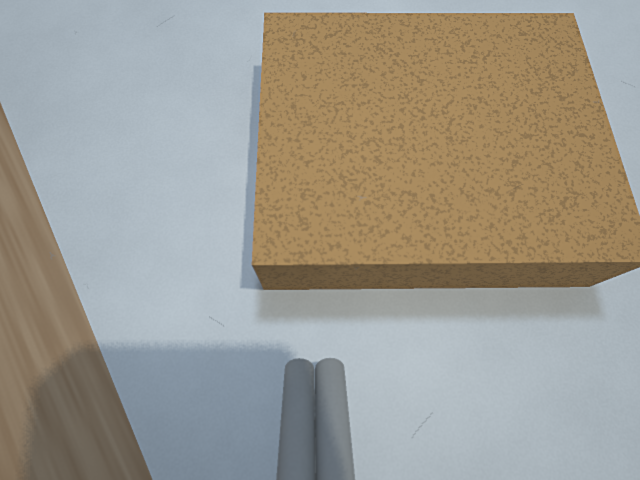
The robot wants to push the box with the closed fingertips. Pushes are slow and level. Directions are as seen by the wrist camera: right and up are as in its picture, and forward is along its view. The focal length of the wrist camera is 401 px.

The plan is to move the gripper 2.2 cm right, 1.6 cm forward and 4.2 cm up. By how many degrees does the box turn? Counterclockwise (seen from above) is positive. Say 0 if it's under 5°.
0

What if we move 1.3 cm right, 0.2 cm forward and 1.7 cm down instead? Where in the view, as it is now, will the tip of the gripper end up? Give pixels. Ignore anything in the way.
[360, 432]
